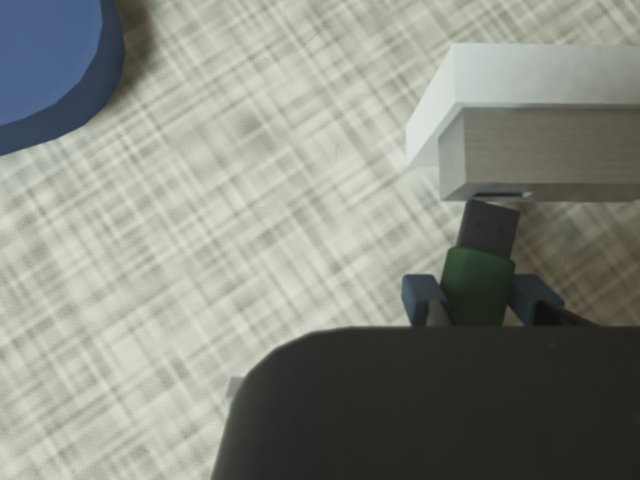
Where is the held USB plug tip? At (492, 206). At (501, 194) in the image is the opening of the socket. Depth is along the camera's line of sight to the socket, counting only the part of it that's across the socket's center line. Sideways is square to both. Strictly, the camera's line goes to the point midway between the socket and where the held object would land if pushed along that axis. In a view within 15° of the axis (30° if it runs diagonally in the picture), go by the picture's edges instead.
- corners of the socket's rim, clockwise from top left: (470, 196), (478, 192), (534, 192), (524, 197)
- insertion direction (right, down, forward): [0.00, -0.99, 0.12]
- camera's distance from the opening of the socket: 11.9 cm
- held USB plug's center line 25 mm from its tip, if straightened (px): (497, 312)
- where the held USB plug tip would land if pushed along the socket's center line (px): (492, 199)
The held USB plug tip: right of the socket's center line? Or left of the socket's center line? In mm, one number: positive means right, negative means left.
-2.1
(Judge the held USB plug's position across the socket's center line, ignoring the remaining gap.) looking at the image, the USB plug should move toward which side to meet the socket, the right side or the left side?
the right side
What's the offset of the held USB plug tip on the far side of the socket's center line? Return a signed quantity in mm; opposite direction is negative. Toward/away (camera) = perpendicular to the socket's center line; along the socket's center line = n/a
5.2
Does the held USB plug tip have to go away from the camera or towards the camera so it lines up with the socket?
towards
